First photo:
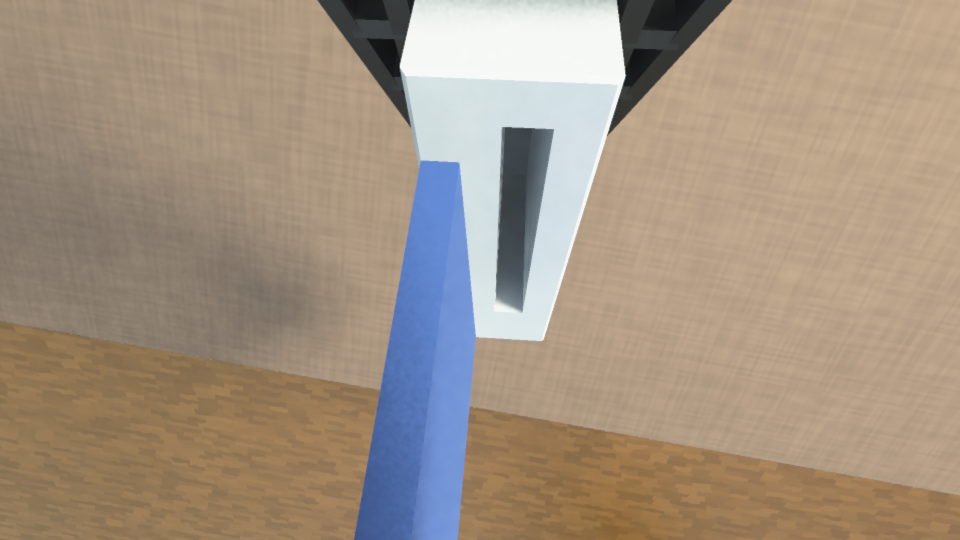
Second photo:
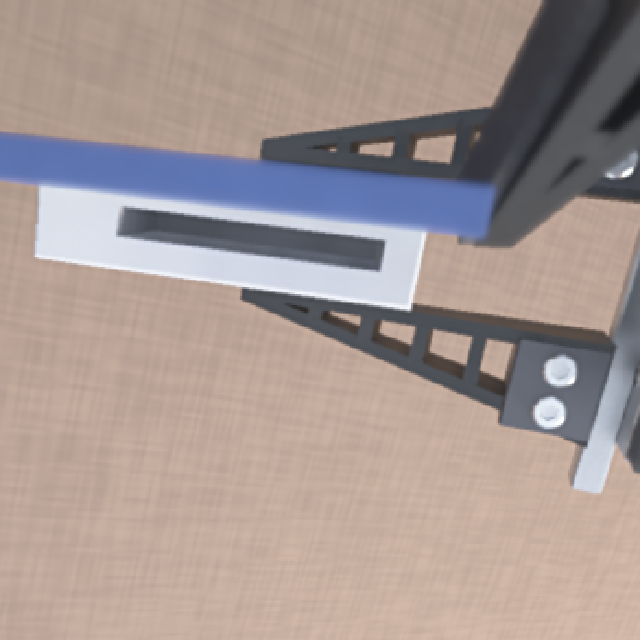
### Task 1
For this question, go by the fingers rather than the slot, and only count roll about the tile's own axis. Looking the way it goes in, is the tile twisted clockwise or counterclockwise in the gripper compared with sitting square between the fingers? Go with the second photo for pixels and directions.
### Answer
It's twisted clockwise in the gripper.
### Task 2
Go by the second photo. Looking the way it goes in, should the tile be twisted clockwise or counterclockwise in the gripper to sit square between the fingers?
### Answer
It should be twisted counterclockwise in the gripper.
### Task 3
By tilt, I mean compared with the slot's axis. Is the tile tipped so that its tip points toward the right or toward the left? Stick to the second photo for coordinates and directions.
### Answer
Its tip points toward the right.
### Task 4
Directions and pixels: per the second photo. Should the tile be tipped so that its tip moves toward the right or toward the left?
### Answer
Its tip should move toward the left.
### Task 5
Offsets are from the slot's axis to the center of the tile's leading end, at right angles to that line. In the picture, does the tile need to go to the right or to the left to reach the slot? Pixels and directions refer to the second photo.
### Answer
It needs to go to the left.
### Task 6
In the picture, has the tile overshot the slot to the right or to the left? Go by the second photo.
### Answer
It has overshot to the right.
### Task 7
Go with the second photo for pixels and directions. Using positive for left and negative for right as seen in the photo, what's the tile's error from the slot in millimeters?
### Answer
-8 mm
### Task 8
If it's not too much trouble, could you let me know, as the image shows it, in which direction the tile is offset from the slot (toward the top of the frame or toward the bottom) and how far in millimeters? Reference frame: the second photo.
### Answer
Toward the top of the frame, 7 mm
